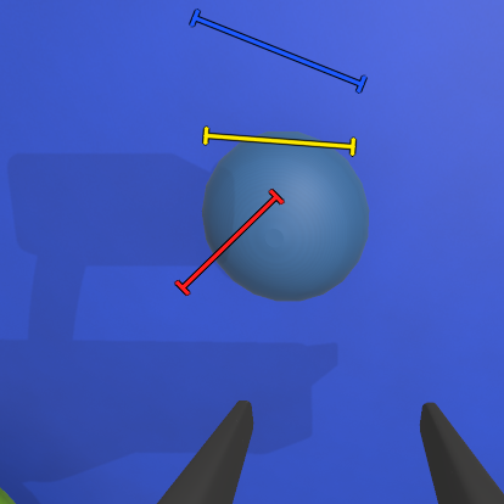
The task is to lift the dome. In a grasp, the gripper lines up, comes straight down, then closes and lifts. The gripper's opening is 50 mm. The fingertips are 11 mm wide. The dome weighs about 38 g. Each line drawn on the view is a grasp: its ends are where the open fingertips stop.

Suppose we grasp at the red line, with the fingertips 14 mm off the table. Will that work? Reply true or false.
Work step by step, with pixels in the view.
Open fingertips: (182, 287) and (276, 196)
Way in: a finger hits the dome at (277, 211).
Answer: false
